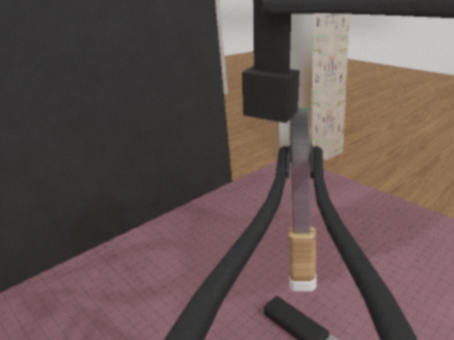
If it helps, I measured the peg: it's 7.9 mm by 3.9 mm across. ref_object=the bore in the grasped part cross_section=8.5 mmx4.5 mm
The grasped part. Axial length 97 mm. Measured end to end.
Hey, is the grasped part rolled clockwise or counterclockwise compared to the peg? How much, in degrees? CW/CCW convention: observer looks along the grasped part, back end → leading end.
clockwise, 16°

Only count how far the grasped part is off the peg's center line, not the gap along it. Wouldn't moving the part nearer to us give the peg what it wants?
No

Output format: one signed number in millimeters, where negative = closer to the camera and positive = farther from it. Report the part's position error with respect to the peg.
-6.6

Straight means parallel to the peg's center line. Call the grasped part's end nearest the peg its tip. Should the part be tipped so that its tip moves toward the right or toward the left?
Its tip should move toward the right.

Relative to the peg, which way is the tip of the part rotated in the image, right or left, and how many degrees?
Left, 3 degrees

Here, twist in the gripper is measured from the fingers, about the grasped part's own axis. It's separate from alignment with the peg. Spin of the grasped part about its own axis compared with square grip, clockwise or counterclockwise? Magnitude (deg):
clockwise, 31°

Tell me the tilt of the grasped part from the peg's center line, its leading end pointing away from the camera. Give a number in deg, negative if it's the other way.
3

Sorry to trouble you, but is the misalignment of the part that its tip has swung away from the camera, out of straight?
Yes

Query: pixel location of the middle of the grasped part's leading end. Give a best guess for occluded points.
(271, 113)

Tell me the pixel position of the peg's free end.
(299, 109)

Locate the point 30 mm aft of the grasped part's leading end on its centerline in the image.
(271, 25)

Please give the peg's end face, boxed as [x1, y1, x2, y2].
[288, 107, 310, 110]

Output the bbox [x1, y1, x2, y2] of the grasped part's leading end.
[241, 104, 298, 123]

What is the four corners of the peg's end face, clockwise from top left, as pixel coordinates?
(289, 107), (310, 107), (310, 110), (288, 110)

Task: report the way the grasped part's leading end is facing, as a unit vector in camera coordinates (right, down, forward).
[-0.06, 0.89, 0.45]

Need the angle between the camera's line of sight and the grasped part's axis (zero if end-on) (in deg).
68°

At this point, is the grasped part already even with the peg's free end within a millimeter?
yes

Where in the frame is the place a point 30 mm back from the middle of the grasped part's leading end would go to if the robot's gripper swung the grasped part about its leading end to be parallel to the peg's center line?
(266, 24)

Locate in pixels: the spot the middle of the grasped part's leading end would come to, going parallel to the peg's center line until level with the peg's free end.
(271, 115)
